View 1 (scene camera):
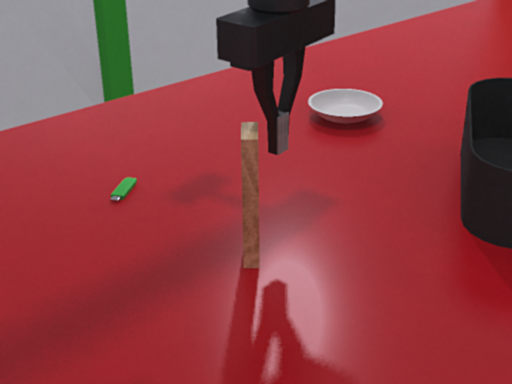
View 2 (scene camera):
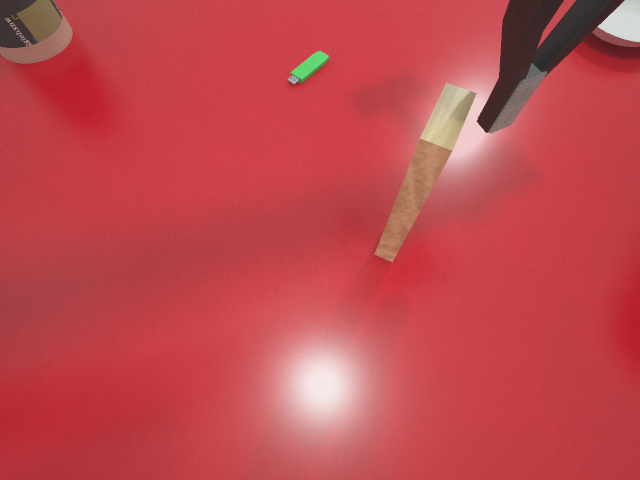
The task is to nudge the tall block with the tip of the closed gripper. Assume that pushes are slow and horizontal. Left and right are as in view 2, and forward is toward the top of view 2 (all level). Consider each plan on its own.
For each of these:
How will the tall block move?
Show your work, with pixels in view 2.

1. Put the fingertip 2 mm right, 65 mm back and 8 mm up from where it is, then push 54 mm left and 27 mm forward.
Center of mass: [413, 193]
Path: [535, 220] to [408, 170]
The push is 83 mm up, and the edge of the base is 7 mm past the center of mass.
Tipping takes table friction over about 0.1, and most tables have more.
Answer: It starts to tip over.

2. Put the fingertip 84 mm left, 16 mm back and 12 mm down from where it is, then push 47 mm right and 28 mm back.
Center of mass: [413, 193]
Path: [338, 158] to [428, 202]
The push is 62 mm up, and the edge of the base is 7 mm past the center of mass.
Tipping takes table friction over about 0.1, and most tables have more.
Answer: It starts to tip over.
